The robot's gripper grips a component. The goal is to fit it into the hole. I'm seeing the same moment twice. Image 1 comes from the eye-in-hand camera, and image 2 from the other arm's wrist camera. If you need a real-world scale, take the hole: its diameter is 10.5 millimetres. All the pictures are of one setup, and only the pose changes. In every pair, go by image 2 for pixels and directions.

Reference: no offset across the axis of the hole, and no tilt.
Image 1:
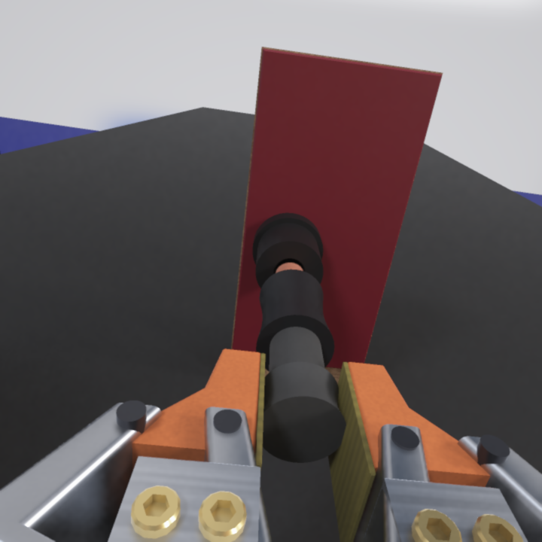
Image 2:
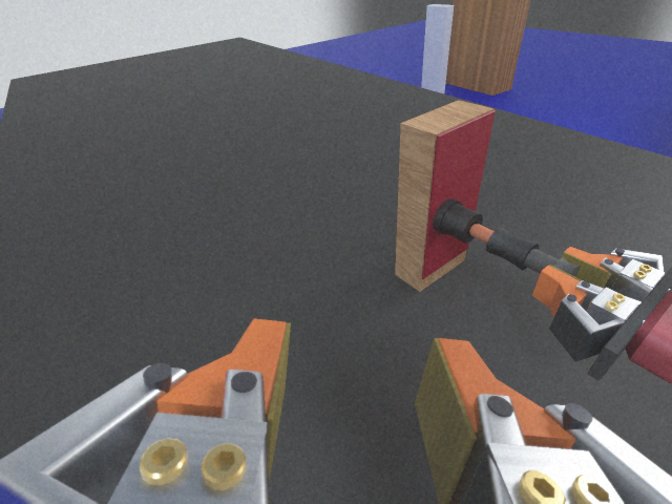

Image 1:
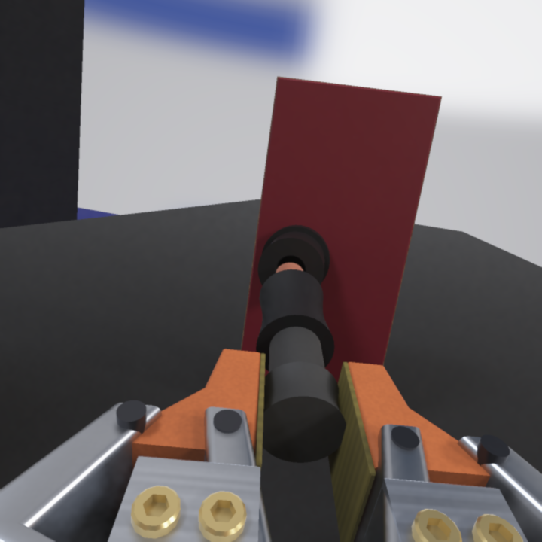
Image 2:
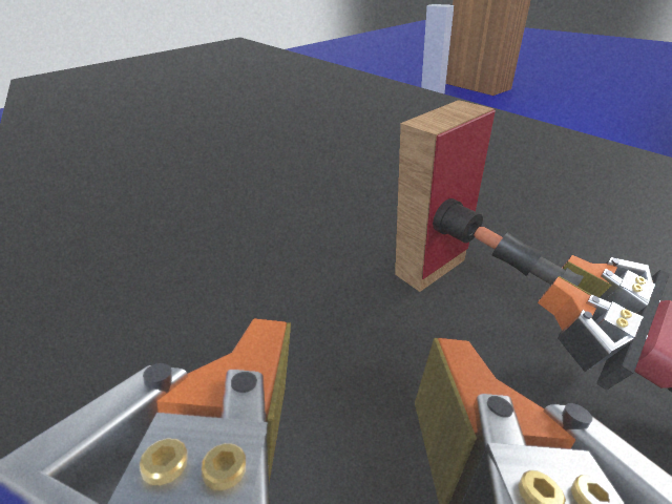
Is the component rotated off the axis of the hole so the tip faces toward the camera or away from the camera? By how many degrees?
Toward, 15°
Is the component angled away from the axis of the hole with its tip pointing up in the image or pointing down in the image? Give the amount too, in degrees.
Up, 3°
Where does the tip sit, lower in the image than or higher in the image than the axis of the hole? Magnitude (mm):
0.0 mm
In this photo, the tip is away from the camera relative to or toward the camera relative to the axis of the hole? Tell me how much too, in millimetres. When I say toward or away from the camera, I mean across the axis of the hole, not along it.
0.0 mm
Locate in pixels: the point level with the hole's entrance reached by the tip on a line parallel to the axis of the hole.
(472, 228)

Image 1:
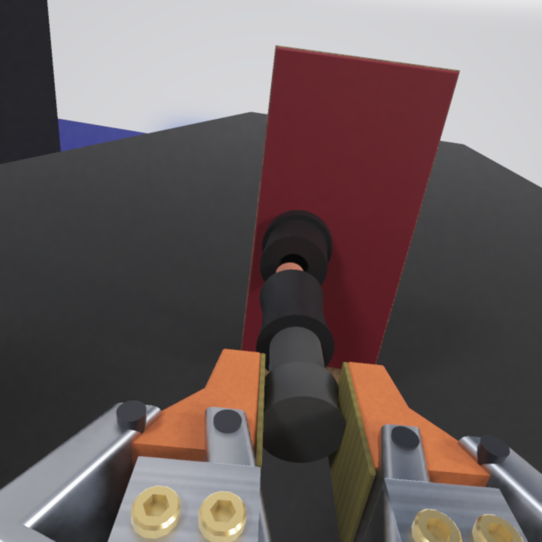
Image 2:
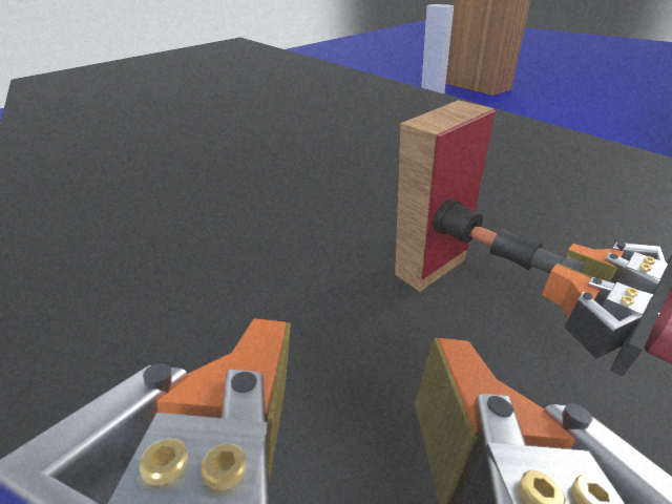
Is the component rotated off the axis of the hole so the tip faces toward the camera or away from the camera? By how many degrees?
Toward, 5°
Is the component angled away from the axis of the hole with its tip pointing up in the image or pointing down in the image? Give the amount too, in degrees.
Down, 4°
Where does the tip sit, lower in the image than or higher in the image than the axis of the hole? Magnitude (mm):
Lower, 1.6 mm
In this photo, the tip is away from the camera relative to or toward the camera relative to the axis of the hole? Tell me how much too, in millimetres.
Toward, 0.1 mm
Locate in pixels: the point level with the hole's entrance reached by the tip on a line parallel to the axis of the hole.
(471, 230)

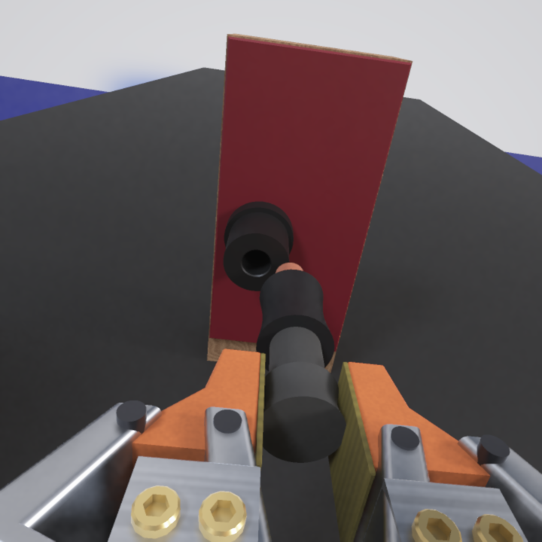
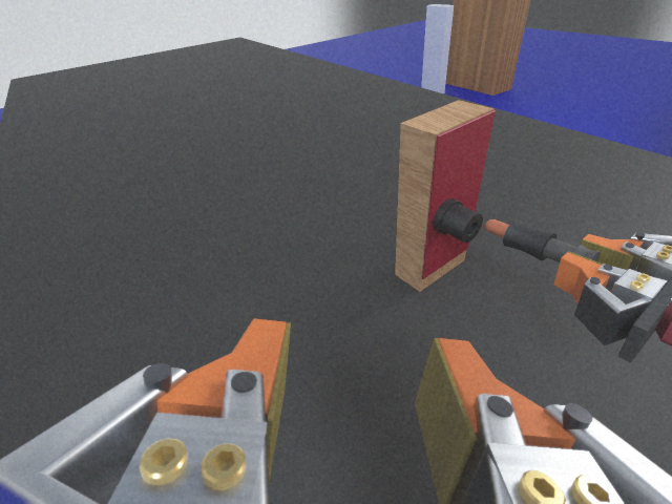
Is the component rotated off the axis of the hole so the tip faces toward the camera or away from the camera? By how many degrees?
Away, 3°
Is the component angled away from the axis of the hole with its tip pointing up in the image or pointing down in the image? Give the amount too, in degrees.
Down, 4°
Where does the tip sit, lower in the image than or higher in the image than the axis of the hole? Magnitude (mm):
Higher, 7.8 mm
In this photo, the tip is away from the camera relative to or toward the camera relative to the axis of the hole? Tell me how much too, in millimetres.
Away, 9.2 mm
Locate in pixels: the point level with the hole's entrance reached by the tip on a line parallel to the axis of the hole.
(482, 221)

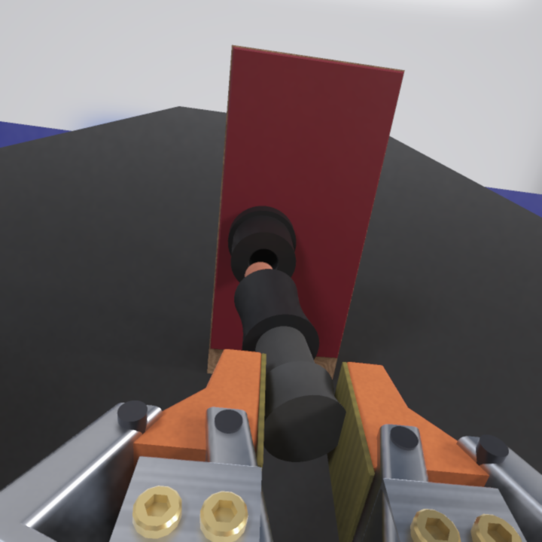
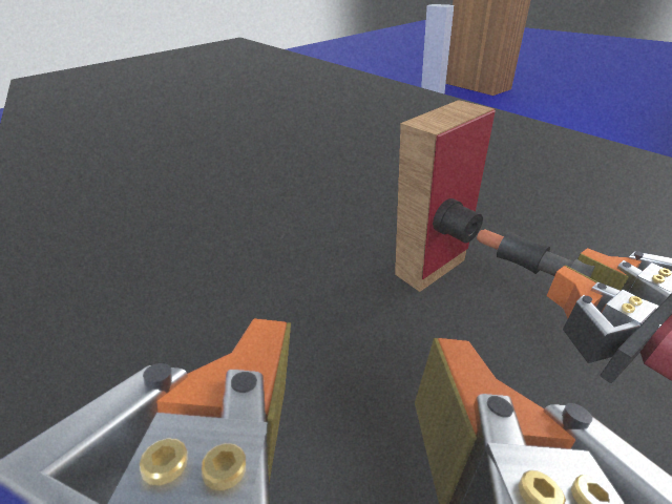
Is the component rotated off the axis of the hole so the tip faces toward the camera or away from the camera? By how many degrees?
Toward, 5°
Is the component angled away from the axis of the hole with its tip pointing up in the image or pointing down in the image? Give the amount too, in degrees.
Down, 4°
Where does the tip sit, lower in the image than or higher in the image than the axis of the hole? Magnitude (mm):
Lower, 1.6 mm
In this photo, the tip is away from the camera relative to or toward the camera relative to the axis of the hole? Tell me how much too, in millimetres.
Toward, 1.1 mm
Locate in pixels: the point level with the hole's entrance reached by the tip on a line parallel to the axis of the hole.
(471, 230)

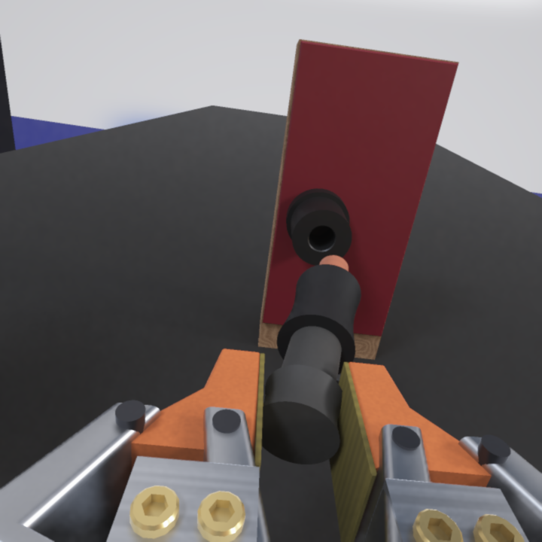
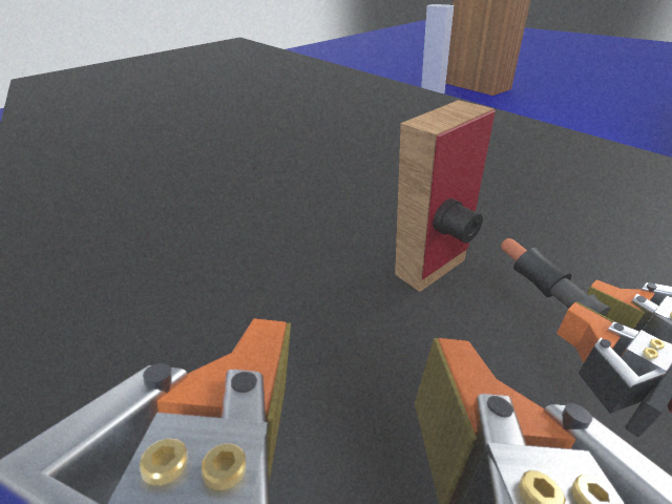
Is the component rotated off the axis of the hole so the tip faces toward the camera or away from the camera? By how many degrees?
Away, 6°
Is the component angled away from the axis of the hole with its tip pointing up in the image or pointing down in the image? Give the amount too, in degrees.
Up, 12°
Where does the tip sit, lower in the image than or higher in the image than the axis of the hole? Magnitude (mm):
Higher, 1.3 mm
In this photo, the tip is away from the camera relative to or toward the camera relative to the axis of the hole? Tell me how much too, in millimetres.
Away, 1.4 mm
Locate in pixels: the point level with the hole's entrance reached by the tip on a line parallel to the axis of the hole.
(474, 227)
